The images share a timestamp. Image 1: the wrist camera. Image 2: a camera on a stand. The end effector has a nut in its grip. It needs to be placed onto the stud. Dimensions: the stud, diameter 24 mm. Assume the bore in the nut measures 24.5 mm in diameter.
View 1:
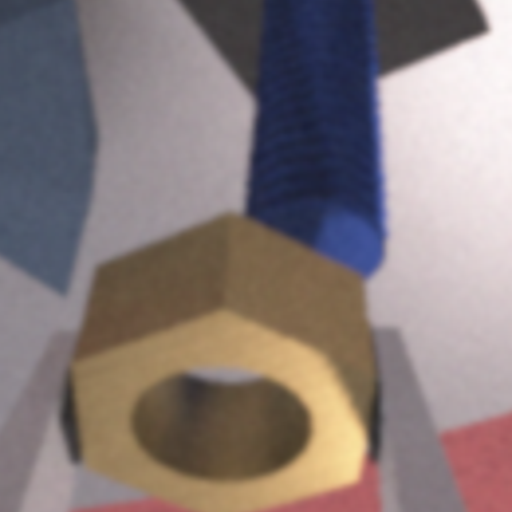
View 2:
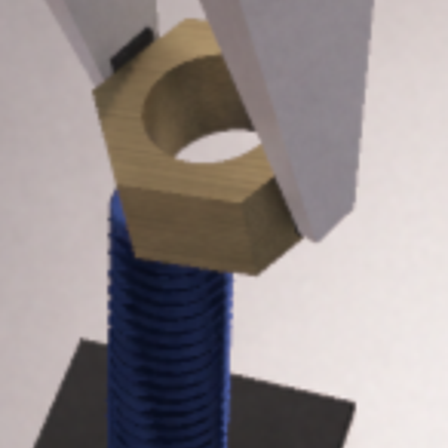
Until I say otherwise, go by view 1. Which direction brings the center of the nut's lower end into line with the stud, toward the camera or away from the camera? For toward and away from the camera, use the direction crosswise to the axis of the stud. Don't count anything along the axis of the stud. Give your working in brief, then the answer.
View 1: leading end at [227, 326], stud at [313, 254]
View 2: leading end at [229, 183], stud at [172, 205]
Let g be the gap along the axis, d the offset away from view 1's camera, and s the offset to the right in view 1
s ≈ -12.4 mm
In view 1 it looks 11.3 mm out along the axis: 0.77 g + 0.64 d + 0.03 s = 11.3
In view 2 it looks 10.0 mm across the axis (right is positive): 0.74 d - 0.67 s = 10.0
Solving: g = 13.3 mm, d = 2.3 mm
So: Toward

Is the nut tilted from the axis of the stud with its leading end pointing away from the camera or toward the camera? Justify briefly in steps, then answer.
Leading end at [227, 326]
20 mm back along its center line: [222, 426]
If it were straight, that would be at [215, 442]
The difference has a component of 13.5 px toward the camera
At about 3.42 px/mm, that's 13.5 / 3.42 = 3.9 mm
Its tail end leans asin(3.9 / 20) = 11° that way, so its leading end points away from the camera
So: Away

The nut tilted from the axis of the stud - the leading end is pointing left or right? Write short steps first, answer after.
Leading end at [227, 326]
20 mm back along its center line: [222, 426]
If it were straight, that would be at [215, 442]
The difference has a component of 6.2 px right
At about 7.44 px/mm, that's 6.2 / 7.44 = 0.8 mm
Its tail end leans asin(0.8 / 20) = 2° that way, so its leading end points left
So: Left
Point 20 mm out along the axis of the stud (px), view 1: [310, 360]
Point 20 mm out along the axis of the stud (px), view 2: [174, 124]
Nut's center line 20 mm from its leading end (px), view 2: [212, 109]
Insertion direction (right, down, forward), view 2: [0.01, 0.70, 0.71]
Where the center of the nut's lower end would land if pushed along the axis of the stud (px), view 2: [227, 236]
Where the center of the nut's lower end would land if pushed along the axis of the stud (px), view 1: [235, 258]

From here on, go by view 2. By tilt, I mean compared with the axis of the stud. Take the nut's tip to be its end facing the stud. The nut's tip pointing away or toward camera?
away

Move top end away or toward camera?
away
